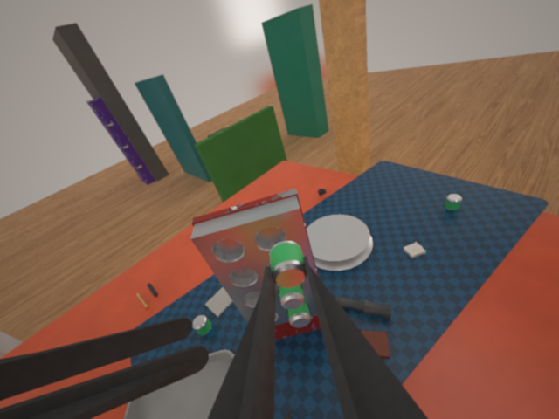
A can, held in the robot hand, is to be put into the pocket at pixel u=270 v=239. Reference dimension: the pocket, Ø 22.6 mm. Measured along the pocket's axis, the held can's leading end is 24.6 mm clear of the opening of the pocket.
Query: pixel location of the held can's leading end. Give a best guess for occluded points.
(285,250)

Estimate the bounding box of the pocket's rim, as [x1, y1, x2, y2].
[255, 227, 285, 250]

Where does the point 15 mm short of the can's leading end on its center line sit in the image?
(288,268)

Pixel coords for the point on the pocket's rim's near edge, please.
(268,228)

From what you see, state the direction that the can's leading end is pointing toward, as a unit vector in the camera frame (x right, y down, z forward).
[-0.12, -0.58, 0.80]

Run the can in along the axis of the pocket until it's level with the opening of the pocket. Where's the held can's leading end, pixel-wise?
(280,226)

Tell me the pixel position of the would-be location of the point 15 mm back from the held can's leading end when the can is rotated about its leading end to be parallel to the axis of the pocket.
(288,268)

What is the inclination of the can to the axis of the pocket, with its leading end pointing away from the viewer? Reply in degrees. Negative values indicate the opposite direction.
0

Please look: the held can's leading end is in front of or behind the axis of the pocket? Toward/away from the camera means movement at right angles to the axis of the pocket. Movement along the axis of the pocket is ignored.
In front

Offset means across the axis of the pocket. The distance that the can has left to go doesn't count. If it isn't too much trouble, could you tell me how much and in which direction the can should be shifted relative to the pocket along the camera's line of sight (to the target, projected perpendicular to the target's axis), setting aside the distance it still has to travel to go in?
10.9 mm away from the camera
